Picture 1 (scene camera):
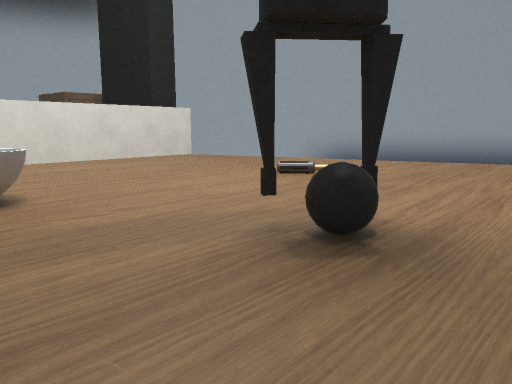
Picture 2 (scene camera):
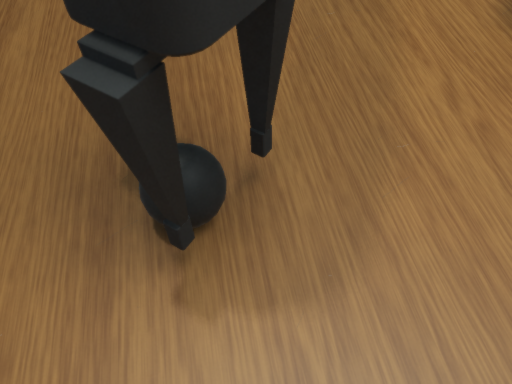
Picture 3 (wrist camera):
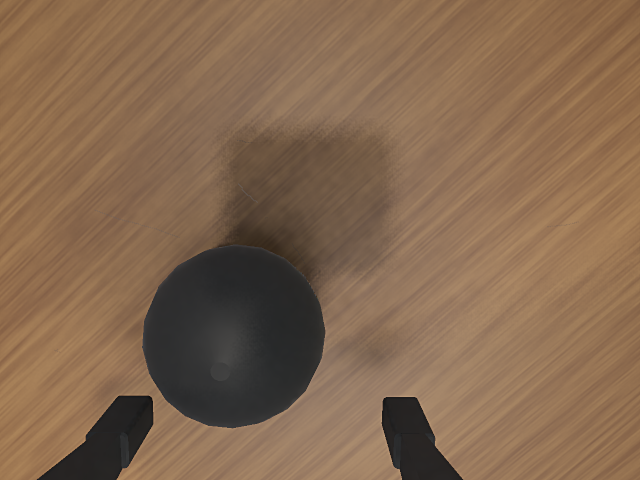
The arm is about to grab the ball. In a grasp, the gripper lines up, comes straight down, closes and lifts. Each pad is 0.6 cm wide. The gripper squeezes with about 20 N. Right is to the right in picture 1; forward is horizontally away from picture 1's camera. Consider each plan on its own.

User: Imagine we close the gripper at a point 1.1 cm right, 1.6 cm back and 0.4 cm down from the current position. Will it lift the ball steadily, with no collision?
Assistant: Yes

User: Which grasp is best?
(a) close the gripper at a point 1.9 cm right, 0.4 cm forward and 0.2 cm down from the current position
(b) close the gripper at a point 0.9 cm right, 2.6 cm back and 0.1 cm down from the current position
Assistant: (b)

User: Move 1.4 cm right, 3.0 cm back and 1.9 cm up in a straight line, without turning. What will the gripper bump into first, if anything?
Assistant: Nothing

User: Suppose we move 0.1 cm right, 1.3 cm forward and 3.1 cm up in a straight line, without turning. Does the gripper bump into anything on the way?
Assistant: No

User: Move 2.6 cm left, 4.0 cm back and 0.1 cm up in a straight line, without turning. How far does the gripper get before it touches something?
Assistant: About 0.6 cm

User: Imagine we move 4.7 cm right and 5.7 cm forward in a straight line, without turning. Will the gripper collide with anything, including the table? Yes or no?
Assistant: No
